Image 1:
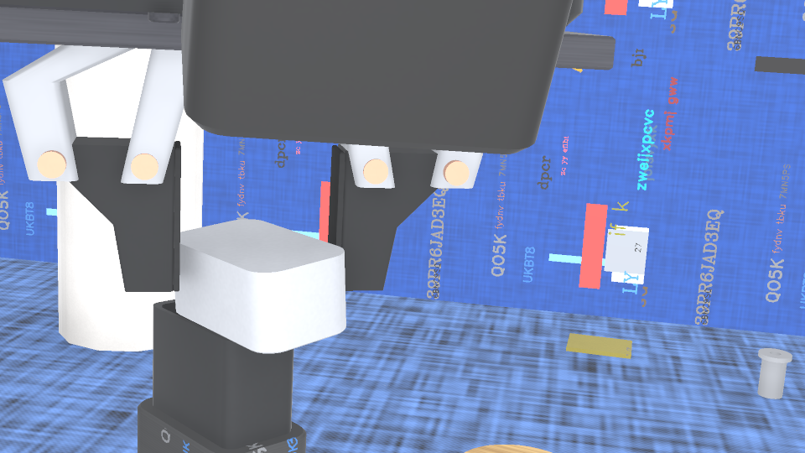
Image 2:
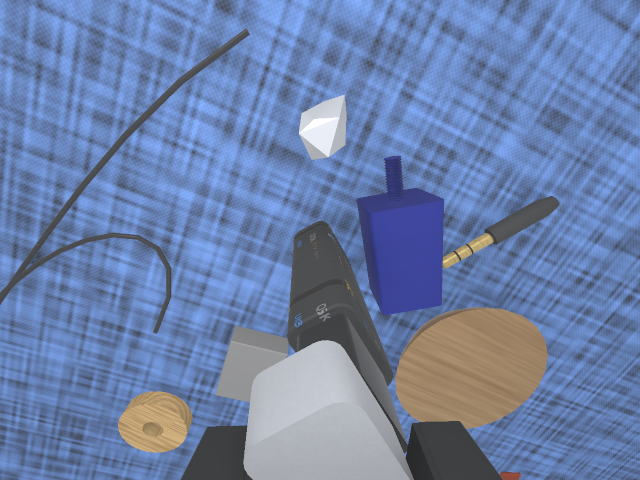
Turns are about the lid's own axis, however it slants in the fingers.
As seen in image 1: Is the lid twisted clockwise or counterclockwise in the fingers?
Counterclockwise

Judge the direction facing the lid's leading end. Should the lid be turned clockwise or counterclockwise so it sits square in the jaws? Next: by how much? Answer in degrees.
Counterclockwise, 30 degrees
